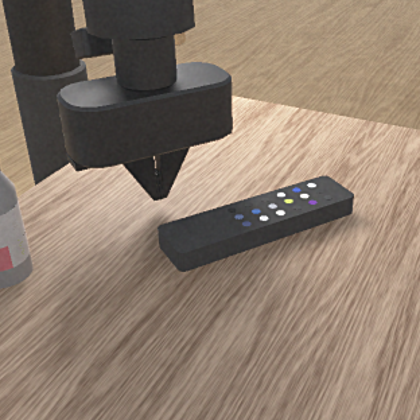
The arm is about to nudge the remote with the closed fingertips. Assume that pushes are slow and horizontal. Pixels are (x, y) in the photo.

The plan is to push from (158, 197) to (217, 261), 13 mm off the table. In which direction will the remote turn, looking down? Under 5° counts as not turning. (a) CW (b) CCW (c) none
b
